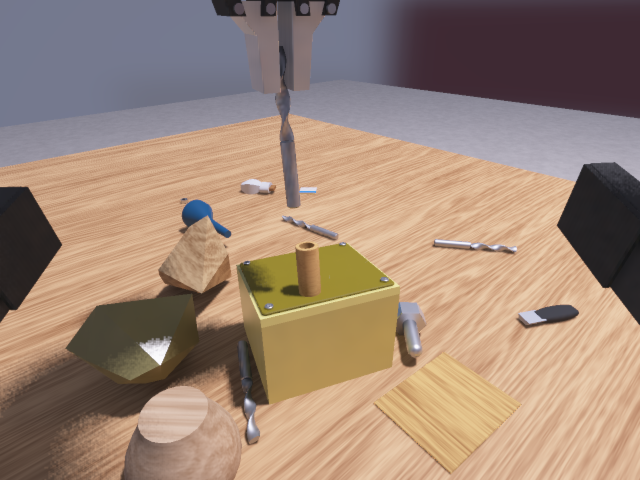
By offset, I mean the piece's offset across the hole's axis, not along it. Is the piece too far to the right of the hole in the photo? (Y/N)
N
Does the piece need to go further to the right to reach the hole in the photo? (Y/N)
Y
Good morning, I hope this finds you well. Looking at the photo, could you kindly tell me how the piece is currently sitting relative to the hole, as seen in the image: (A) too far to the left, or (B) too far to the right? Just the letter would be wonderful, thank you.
A
